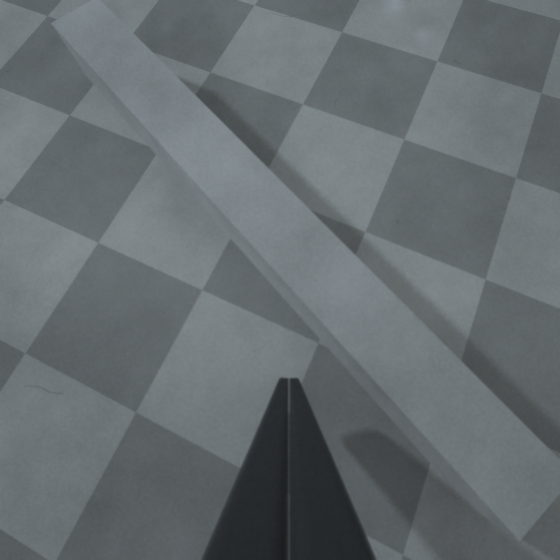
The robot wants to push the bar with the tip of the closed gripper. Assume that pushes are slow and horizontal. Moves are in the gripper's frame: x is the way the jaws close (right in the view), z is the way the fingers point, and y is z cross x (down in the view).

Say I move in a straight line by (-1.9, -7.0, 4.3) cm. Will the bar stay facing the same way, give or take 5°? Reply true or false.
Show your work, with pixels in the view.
The push goes from (288, 389) to (242, 171).
In the view, it goes mostly up.
The center of mass is at (255, 214).
The push's line passes through the center of mass.
Pushing up, through the center of mass, slides it with almost no turn.
Answer: true
